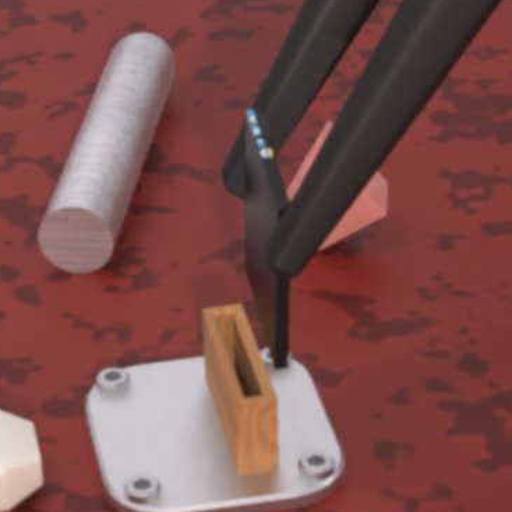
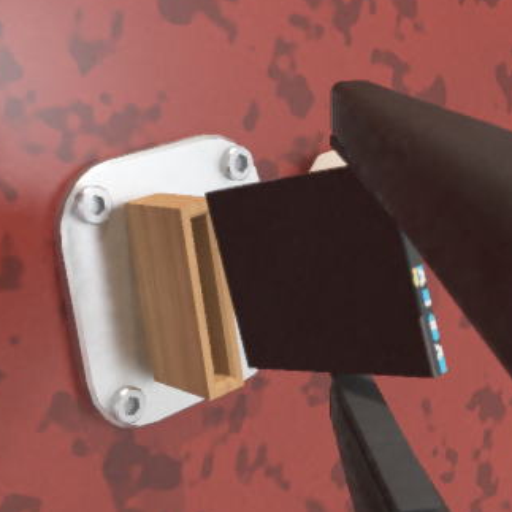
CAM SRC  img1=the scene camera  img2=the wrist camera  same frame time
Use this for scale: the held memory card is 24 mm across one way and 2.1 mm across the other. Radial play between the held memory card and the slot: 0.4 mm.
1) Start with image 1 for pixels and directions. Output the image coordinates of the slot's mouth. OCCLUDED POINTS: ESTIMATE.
x=238, y=352

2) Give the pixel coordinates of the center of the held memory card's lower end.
x=265, y=318

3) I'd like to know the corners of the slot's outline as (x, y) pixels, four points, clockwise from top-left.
x=215, y=313, x=232, y=310, x=263, y=393, x=244, y=395

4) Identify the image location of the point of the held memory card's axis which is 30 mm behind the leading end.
x=267, y=167

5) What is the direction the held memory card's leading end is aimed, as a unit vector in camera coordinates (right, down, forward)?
[0.04, 0.76, 0.64]

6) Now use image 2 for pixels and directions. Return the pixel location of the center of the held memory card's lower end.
x=231, y=279

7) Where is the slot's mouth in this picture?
x=213, y=299

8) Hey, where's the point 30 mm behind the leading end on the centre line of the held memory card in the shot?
x=402, y=268

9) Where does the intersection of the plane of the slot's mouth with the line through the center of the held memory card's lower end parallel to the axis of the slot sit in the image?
x=188, y=270

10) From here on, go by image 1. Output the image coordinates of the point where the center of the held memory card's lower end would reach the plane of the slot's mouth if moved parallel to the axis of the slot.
x=267, y=367

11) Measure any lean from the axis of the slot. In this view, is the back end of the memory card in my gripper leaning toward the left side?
No

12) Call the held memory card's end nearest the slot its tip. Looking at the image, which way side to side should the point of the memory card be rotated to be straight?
Right

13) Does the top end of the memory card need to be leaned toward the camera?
No

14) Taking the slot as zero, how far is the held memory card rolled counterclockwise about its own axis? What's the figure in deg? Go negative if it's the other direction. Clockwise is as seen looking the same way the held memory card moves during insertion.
-1

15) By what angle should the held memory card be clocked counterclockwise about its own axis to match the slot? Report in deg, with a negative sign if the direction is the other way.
1

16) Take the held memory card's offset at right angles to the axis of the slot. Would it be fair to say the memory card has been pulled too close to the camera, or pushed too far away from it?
pulled

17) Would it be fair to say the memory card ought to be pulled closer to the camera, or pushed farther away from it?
pushed

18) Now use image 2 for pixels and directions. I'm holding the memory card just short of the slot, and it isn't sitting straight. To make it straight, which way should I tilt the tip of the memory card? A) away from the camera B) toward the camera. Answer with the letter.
B

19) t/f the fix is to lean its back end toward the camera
false

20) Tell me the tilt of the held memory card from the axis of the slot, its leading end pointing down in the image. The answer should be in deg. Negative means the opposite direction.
9

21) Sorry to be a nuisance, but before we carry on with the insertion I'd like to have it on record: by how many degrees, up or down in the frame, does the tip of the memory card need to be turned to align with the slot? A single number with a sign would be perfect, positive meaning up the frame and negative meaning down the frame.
+9°

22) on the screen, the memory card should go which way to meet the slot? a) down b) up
a
